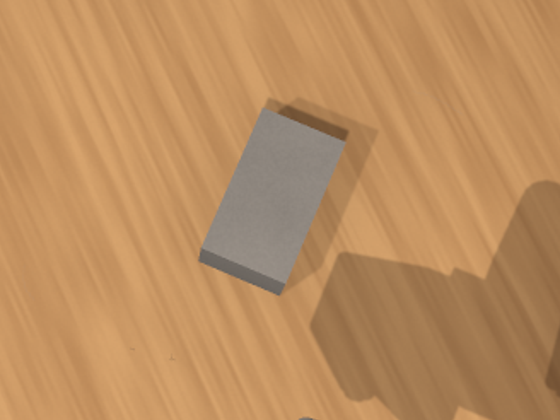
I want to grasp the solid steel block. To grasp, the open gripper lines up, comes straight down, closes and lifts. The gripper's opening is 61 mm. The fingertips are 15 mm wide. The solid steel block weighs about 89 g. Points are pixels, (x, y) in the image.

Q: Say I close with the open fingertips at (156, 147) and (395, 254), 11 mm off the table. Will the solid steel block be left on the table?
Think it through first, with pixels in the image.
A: Way in: clear.
The fingers overlap it by 4 mm from their tips.
Width at the pads: 20 mm
Once gripped, the pads press on it head-on.
Weight: about 89 g
Center of mass: (271, 202), 0 mm horizontally from the middle of where it's gripped
The pads can hold that.
Answer: No.
